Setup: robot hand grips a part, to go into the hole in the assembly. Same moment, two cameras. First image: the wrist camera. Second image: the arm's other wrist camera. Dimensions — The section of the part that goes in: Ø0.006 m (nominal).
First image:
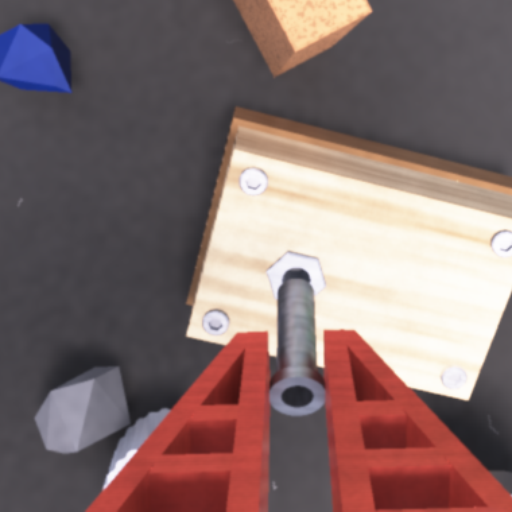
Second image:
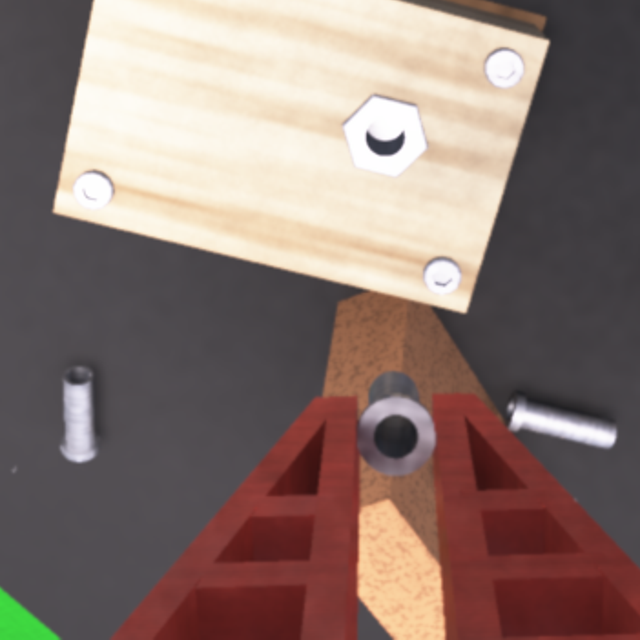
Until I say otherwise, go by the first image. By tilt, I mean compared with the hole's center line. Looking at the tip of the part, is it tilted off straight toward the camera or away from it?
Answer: Toward

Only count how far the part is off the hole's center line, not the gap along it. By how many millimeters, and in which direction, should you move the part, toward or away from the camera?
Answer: 20.7 mm away from the camera

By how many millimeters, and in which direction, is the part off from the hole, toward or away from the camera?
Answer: 20.7 mm toward the camera
